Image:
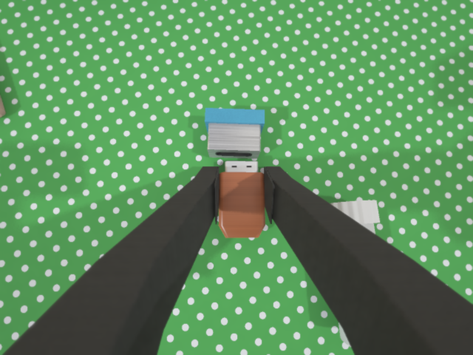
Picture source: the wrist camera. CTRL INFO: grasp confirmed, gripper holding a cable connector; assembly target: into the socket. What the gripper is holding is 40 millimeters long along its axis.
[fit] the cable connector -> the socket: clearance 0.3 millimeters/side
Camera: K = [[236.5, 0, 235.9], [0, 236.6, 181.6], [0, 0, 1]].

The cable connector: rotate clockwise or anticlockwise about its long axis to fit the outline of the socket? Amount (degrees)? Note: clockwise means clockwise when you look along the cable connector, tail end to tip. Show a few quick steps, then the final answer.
Across its tip, its midline runs from (225, 161) to (257, 162)
Matched to the socket, that would run from (225, 161) to (257, 162)
So it's rolled about 0°
Answer: 0°
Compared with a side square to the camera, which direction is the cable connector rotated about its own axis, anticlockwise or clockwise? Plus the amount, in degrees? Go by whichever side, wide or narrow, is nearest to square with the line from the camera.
3° clockwise
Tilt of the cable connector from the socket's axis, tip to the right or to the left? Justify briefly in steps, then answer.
Tip at (241, 162)
30 mm back along its center line: (241, 218)
If it were straight, that would be at (240, 218)
The difference has a component of 1.5 px to the right
At about 1.93 px/mm, that's 1.5 / 1.93 = 0.8 mm
Its tail end leans asin(0.8 / 30) = 2° that way, so its tip points to the left
Answer: left
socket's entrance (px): (233, 154)
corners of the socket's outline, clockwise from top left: (216, 152), (251, 153), (250, 156), (217, 155)
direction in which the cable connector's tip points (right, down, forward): [0.00, -0.99, 0.17]
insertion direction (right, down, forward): [0.02, -0.98, 0.18]
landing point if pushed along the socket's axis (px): (241, 154)
